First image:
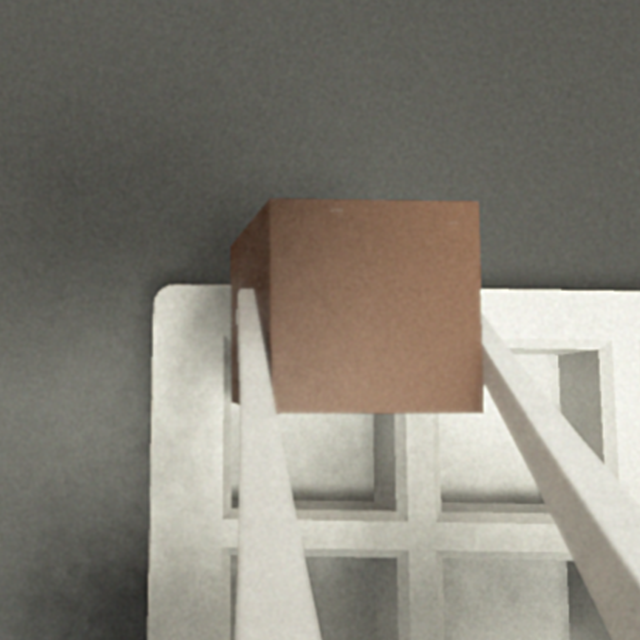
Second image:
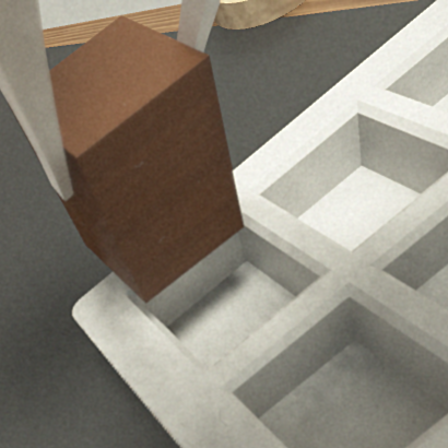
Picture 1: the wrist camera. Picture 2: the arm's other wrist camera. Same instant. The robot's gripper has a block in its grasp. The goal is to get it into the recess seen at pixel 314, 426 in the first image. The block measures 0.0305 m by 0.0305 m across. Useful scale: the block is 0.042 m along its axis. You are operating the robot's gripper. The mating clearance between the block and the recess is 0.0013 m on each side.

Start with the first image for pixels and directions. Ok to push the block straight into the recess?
No. Swing the block's rear end 3.4° to the left and 2.7° toward the top of the picture, pivoting on its leading end. Shift the block 1.9 mm to the right and 20.0 mm toward the bottom of the picture. Then slide it straight in.
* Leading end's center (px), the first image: (308, 324)
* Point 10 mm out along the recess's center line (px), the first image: (324, 427)
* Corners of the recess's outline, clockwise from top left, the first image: (232, 343), (395, 345), (398, 512), (231, 510)
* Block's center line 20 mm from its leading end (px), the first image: (335, 316)
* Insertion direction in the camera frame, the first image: [0.00, 0.12, 0.99]
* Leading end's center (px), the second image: (160, 236)
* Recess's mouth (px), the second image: (218, 283)
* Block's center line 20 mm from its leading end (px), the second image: (136, 173)
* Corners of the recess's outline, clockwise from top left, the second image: (132, 293), (230, 211), (319, 271), (205, 365)
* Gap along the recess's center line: 5.8 mm
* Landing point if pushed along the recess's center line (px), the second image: (168, 252)
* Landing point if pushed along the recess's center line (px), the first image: (303, 327)
